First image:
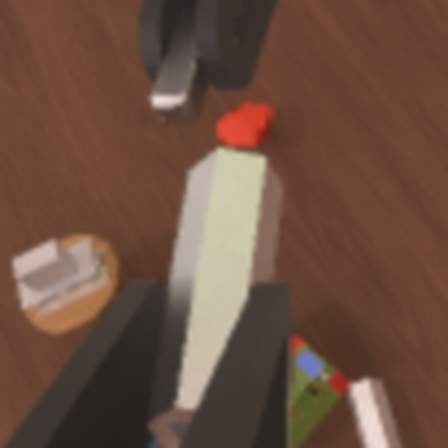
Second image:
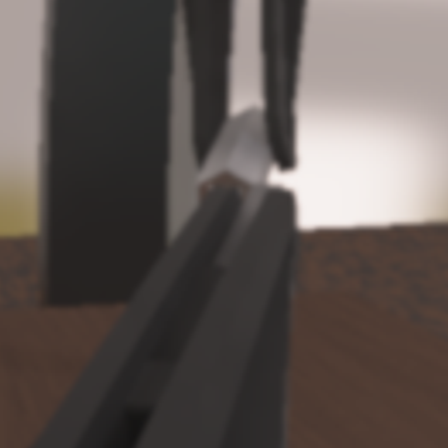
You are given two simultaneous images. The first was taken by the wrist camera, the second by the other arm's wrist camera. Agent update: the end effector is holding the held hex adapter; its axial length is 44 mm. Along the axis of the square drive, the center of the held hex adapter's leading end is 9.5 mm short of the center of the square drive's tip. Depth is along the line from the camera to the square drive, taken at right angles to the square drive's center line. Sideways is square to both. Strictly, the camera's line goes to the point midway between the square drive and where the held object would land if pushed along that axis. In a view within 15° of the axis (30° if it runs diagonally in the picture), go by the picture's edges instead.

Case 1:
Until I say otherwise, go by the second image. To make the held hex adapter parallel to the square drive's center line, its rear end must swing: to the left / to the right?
right
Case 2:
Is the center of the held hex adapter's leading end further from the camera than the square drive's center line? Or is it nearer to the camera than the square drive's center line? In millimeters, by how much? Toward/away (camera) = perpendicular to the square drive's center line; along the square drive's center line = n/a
10.0 mm further
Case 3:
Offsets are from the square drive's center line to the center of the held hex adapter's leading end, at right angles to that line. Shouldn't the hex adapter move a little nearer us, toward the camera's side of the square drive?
Yes
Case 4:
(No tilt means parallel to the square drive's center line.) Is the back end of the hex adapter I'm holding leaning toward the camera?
No.
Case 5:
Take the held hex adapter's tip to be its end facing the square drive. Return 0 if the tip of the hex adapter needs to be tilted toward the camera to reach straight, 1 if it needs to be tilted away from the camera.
1
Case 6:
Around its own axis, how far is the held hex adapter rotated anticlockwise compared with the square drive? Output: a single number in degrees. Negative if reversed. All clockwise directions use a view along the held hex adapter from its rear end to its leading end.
3
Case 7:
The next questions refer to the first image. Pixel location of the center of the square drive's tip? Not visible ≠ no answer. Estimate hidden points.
(172, 115)
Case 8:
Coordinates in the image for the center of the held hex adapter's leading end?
(236, 177)
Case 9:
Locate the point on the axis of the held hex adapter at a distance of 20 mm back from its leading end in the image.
(220, 284)
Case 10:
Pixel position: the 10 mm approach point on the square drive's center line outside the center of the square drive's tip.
(157, 162)
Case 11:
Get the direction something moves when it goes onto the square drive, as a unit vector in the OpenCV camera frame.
[0.07, -0.74, 0.67]
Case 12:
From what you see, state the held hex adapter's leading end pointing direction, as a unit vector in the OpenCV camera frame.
[0.00, -0.74, 0.67]
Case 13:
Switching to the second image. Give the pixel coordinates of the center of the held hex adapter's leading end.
(226, 201)
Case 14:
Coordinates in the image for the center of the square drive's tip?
(270, 196)
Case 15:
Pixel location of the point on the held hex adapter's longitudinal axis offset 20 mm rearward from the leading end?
(240, 166)
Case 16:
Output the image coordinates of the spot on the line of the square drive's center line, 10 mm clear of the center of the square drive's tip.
(279, 177)
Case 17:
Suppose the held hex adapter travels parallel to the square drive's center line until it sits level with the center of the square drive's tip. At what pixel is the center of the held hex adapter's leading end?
(216, 220)
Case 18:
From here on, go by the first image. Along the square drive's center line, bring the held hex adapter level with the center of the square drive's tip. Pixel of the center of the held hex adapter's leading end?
(248, 132)
